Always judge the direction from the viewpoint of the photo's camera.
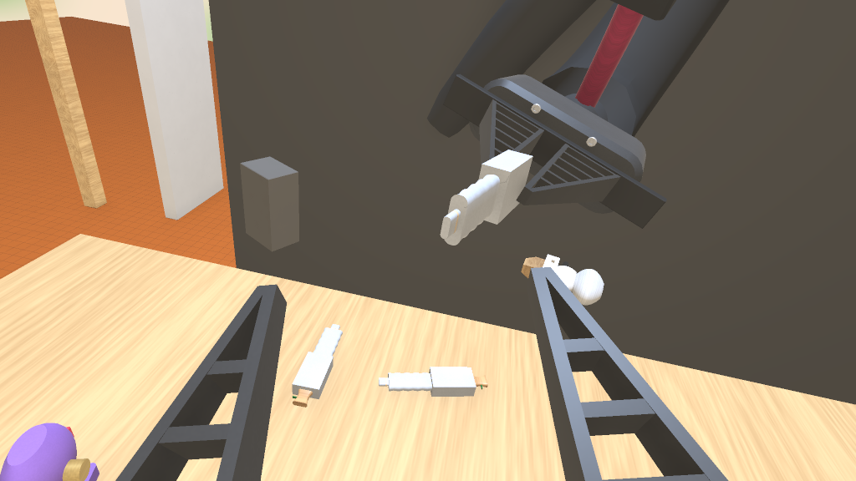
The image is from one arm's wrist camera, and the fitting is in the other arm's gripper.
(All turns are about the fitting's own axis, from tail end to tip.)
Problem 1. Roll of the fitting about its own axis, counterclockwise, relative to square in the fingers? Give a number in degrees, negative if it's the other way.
17
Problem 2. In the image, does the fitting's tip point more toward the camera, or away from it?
Toward
